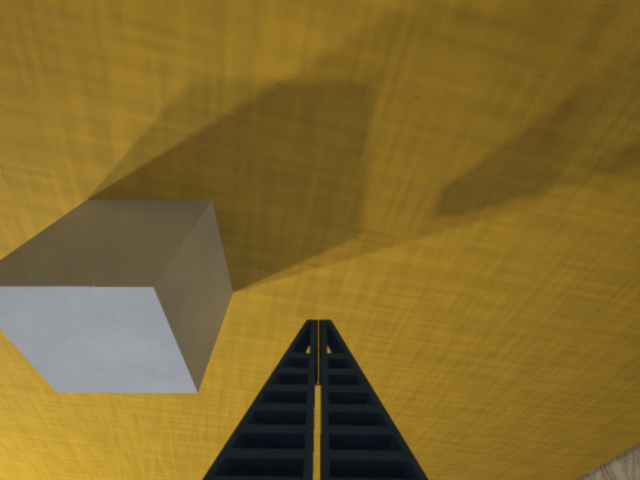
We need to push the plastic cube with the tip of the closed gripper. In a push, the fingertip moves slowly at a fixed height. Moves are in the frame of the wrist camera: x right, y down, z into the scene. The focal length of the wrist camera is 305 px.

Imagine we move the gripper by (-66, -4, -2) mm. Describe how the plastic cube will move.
It slides along with almost no turn.
